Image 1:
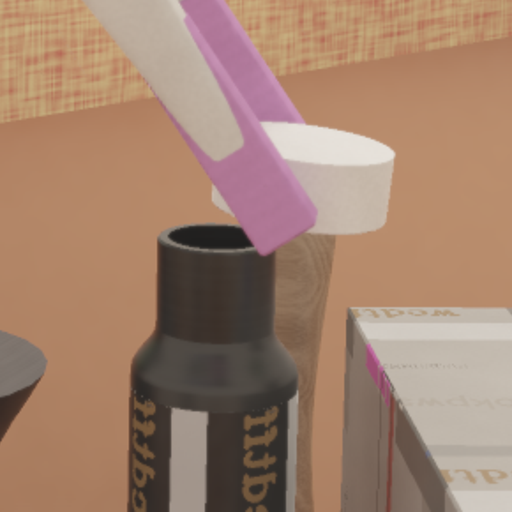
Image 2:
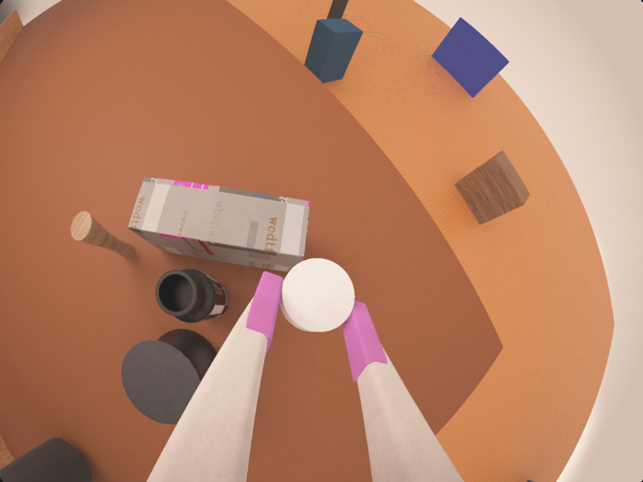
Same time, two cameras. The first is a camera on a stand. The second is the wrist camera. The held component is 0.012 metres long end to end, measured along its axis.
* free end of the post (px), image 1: x=217, y=237
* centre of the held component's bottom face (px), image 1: x=298, y=210
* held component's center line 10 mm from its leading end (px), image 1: x=305, y=154
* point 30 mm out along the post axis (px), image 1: x=220, y=95
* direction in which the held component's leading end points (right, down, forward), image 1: [-0.10, 0.98, 0.16]
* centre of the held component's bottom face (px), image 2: x=312, y=298
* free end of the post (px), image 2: x=175, y=292
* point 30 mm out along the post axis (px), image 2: x=153, y=287
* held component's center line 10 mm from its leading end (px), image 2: x=318, y=295
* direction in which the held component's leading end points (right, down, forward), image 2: [-0.27, 0.35, 0.90]
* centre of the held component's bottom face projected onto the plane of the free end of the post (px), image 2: x=303, y=299
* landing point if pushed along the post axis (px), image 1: x=294, y=338
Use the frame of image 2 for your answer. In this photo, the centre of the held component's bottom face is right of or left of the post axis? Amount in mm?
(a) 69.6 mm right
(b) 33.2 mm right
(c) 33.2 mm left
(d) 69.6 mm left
a
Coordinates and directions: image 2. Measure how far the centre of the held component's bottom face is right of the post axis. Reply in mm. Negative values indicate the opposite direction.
69.6
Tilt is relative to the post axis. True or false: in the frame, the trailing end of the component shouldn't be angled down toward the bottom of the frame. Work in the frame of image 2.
False
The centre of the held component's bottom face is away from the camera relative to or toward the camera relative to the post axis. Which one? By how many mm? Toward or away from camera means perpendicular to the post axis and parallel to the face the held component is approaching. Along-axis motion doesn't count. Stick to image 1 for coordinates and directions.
toward, 67.9 mm
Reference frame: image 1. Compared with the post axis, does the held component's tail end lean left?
no
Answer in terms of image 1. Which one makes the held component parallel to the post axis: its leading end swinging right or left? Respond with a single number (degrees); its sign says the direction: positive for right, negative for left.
5
